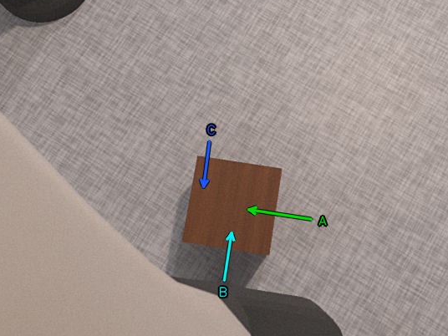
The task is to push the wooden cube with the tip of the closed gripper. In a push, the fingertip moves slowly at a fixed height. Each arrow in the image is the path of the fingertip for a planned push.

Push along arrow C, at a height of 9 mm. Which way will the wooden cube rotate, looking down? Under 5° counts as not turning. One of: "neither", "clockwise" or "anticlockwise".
anticlockwise

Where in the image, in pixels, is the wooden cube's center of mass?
(234, 208)

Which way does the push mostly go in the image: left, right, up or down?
down
